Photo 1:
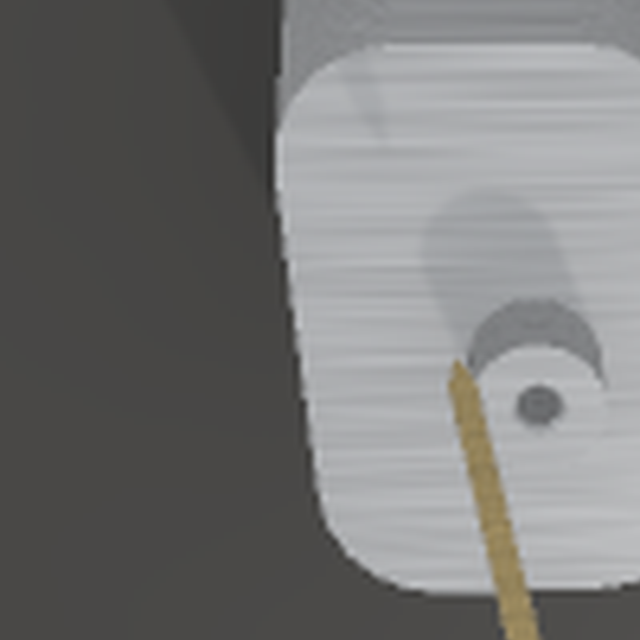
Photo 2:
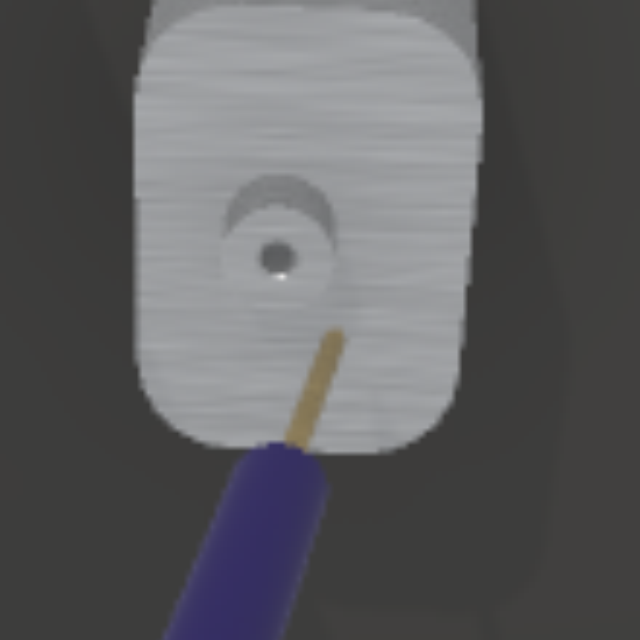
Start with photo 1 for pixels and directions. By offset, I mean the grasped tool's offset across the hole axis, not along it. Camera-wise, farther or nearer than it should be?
Nearer
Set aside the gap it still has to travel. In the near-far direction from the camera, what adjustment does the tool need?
Move it farther from the camera.
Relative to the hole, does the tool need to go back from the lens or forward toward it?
Back from the lens, 5.7 mm.
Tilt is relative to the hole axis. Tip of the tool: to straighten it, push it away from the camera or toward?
Away
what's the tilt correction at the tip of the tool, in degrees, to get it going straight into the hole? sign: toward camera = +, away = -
-7°
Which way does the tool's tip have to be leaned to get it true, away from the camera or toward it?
Away
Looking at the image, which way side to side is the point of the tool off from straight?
Left
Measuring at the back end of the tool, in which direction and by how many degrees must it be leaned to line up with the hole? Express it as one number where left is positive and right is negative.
+7°
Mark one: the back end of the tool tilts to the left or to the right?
right
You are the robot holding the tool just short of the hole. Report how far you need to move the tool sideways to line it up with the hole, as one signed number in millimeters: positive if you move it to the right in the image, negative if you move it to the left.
+6.4 mm
